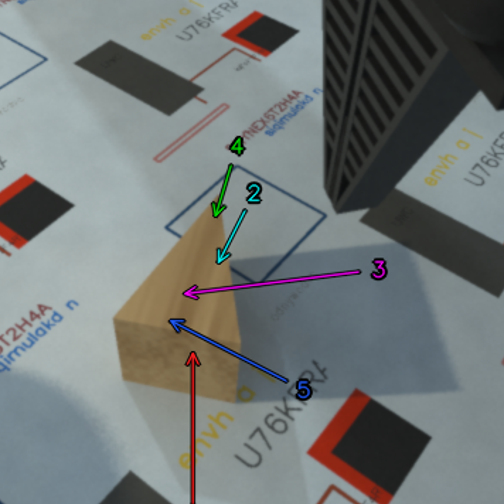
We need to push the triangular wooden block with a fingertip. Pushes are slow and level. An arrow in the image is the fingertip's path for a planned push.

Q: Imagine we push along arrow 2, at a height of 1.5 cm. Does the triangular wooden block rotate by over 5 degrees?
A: Yes.
